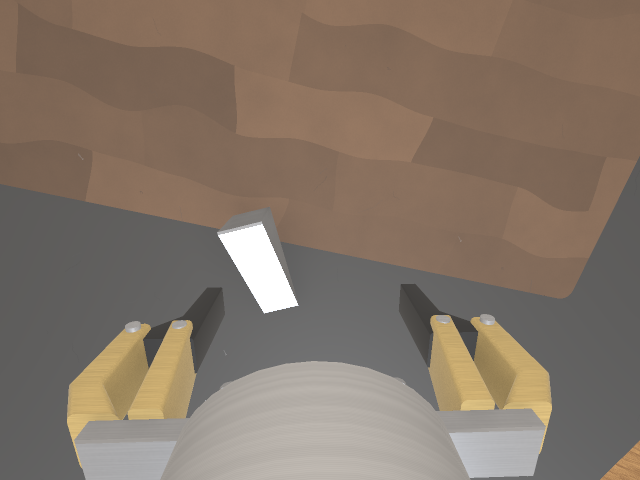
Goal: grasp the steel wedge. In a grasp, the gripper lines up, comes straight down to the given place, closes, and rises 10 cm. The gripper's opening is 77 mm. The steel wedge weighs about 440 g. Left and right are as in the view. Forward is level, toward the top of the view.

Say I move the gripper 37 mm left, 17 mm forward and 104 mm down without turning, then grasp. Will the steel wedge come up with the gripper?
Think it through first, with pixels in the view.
Open fingertips: [205, 210] and [313, 209]
Their height above the table: 8 mm
Way in: clear.
The fingers overlap it by 36 mm from their tips.
Width at the pads: 29 mm
Once gripped, the pads press on it about 5° from head-on.
Weight: about 440 g
Center of mass: [259, 254], 28 mm horizontally from the middle of where it's gripped
The pads can hold that.
Answer: Yes
